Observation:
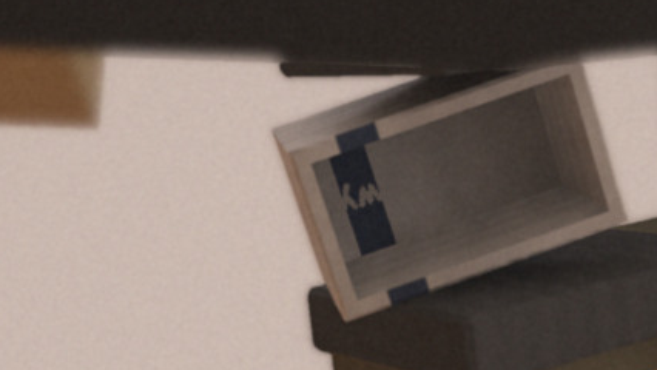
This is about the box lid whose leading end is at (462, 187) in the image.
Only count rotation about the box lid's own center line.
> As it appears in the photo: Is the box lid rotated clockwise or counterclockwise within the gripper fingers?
counterclockwise
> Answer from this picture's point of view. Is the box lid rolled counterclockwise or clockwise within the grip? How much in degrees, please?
12° counterclockwise
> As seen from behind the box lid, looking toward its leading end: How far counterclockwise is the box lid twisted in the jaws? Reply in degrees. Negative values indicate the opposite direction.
-12
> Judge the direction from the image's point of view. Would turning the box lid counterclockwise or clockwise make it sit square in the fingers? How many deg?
12° clockwise
